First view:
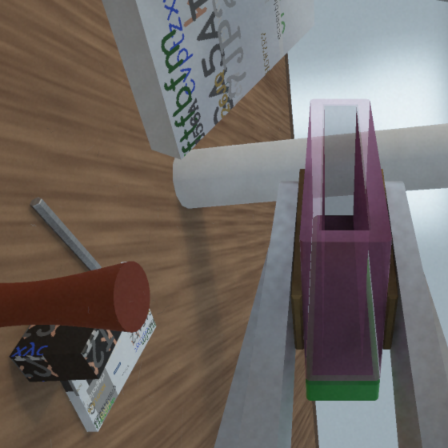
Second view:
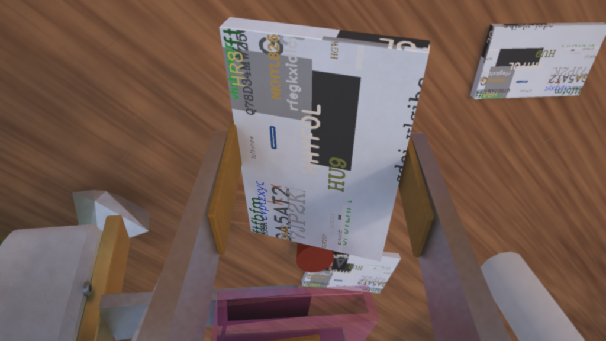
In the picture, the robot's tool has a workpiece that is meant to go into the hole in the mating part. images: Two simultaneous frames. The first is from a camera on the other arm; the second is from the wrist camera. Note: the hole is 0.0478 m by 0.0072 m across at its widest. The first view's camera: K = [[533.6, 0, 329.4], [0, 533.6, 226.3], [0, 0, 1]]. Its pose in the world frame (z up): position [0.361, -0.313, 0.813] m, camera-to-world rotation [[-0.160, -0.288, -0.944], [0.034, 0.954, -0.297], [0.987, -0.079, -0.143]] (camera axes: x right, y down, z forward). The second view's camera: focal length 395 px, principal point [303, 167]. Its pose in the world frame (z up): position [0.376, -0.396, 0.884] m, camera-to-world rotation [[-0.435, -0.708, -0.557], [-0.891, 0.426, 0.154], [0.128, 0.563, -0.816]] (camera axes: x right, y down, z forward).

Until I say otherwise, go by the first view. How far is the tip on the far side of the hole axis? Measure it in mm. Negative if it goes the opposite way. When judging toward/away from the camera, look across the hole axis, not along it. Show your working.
The first view: tip at [244, 79], hole at [342, 154]
The second view: tip at [315, 239], hole at [300, 306]
Let g be the gap along the axis, d the offset away from the first view's camera, and s the offset to the right in the first view
s ≈ -17.6 mm
In the first view it looks 13.3 mm out along the axis: 0.89 g + 0.46 d + 0.05 s = 13.3
In the second view it looks -4.0 mm across the axis (right is positive): 0.82 d + 0.57 s = -4.0
Solving: g = 12.1 mm, d = 7.4 mm
Answer: 7.4
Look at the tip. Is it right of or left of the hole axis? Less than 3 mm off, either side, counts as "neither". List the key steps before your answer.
Tip at [244, 79], hole at [342, 154]
Gap along the axis ≈ 12.1 mm
Pushed straight in, it lands at [249, 140]
Its miss has a component of 91.8 px left
Scale that way ≈ 5.23 px/mm
Offset = 91.8 / 5.23 = 17.6 mm
Answer: Left
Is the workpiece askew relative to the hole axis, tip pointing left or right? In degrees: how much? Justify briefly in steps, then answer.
Tip at [244, 79]
10 mm back along its center line: [236, 28]
If it were straight, that would be at [238, 23]
The difference has a component of 1.4 px left
At about 5.91 px/mm, that's 1.4 / 5.91 = 0.2 mm
Its rear end leans asin(0.2 / 10) = 1° that way, so its tip points right
Answer: Right, 1 degree
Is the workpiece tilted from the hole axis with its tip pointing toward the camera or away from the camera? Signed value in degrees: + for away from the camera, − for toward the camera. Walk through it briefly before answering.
Tip at [244, 79]
10 mm back along its center line: [236, 28]
If it were straight, that would be at [238, 23]
The difference has a component of 3.7 px toward the camera
At about 1.65 px/mm, that's 3.7 / 1.65 = 2.2 mm
Its rear end leans asin(2.2 / 10) = 13° that way, so its tip points away from the camera
Answer: 13
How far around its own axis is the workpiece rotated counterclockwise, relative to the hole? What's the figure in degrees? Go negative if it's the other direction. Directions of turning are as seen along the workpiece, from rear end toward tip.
-26
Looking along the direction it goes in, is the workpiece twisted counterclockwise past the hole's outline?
No.
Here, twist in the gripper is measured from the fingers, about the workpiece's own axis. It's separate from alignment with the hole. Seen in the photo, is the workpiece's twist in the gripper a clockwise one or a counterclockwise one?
It's a clockwise twist.
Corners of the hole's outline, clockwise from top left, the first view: [324, 104], [356, 104], [369, 229], [321, 229]
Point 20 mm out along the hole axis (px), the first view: [344, 46]
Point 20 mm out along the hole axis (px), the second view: [314, 272]
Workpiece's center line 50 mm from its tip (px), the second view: [318, 126]
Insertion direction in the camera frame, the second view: [-0.22, 0.73, 0.65]
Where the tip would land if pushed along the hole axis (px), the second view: [307, 259]
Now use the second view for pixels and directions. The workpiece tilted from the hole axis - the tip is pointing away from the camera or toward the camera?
Away
